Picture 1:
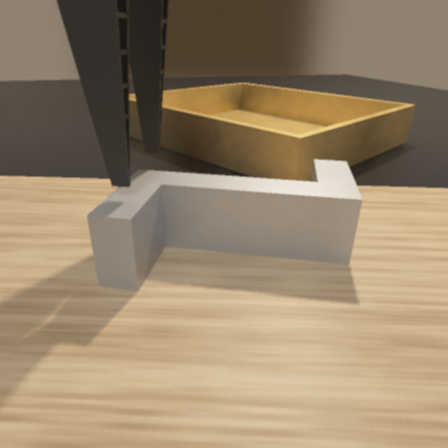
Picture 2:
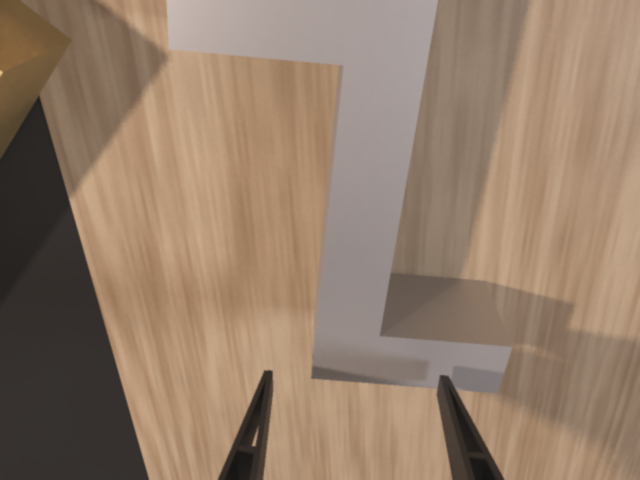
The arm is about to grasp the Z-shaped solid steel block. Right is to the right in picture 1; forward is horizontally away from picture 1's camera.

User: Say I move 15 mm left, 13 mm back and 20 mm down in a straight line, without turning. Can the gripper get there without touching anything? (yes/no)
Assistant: no
